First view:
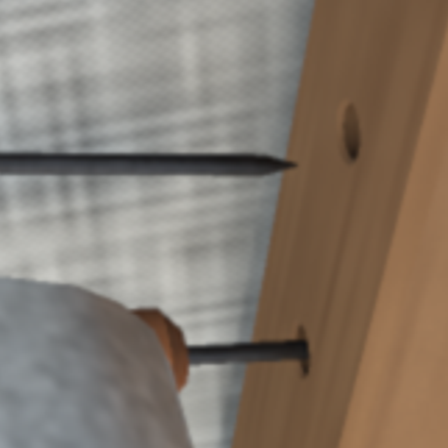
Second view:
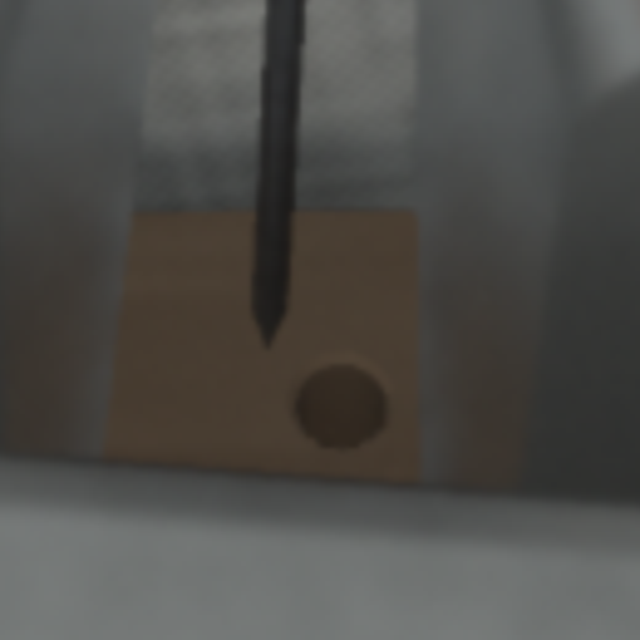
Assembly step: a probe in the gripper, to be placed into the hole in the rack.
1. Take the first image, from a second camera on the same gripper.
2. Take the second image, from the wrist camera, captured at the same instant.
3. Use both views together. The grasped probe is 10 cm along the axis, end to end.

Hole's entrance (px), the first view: [347, 132]
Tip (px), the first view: [297, 165]
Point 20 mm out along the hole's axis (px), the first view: [110, 146]
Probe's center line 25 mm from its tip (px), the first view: [10, 163]
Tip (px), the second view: [267, 346]
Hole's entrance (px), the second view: [341, 399]
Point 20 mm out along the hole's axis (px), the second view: [326, 115]
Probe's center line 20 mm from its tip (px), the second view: [283, 55]
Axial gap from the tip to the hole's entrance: 3.6 mm
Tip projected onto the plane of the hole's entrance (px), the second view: [271, 393]
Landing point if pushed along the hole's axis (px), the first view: [339, 162]
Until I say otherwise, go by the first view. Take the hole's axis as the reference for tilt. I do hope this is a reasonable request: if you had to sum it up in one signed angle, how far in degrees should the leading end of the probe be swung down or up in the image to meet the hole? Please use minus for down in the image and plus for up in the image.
+4°
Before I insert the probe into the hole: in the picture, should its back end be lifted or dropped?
Dropped
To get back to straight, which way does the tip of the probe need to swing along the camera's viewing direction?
Toward the camera
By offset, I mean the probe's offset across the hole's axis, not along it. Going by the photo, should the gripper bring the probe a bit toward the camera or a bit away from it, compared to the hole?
A bit toward the camera, 2.7 mm.
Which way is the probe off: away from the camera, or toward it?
away
